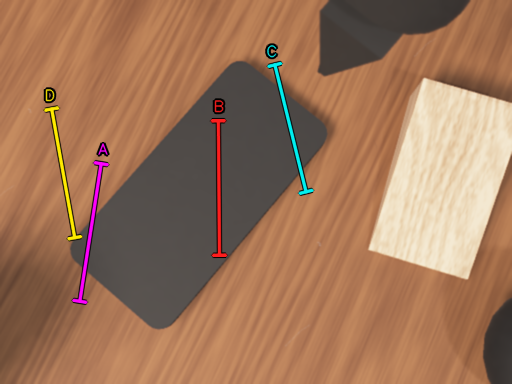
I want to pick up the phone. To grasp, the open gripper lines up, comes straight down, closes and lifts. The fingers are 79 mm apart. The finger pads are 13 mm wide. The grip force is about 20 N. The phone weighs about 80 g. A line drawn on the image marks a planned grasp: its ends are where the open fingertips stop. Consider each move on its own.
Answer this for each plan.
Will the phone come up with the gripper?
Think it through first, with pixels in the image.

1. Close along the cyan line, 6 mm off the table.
Open fingertips: [274, 64] and [306, 191]
Way in: clear.
The fingers overlap it by 3 mm from their tips.
They meet a corner or a slope.
That's too steep for friction to hold.
Answer: No

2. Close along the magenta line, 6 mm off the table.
Open fingertips: [79, 301] and [101, 163]
Way in: clear.
The fingers overlap it by 3 mm from their tips.
They meet a corner or a slope.
That's too steep for friction to hold.
Answer: No
